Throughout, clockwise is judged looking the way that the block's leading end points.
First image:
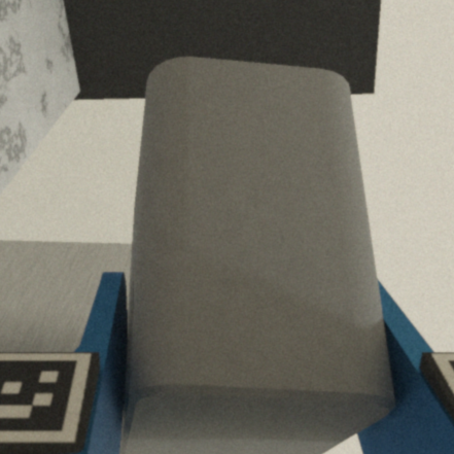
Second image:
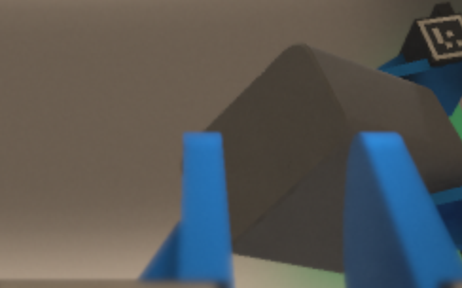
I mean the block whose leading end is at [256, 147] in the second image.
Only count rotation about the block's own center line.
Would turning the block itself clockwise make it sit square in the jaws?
no

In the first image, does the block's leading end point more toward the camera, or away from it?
away

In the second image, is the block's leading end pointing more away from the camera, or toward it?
toward
